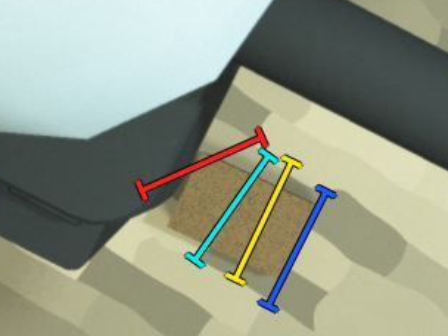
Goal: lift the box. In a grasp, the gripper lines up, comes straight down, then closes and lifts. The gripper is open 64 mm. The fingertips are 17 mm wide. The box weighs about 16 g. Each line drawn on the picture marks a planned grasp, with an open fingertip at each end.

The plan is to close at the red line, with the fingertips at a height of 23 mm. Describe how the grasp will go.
A finger catches its edge, and pushes it aside.
